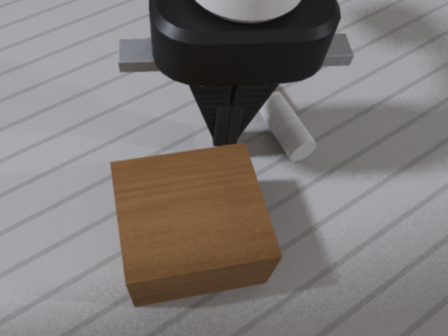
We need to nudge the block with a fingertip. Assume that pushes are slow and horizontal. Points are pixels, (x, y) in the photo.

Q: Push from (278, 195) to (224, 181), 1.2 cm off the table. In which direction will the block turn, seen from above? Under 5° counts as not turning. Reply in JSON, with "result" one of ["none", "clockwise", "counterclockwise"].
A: {"result": "counterclockwise"}
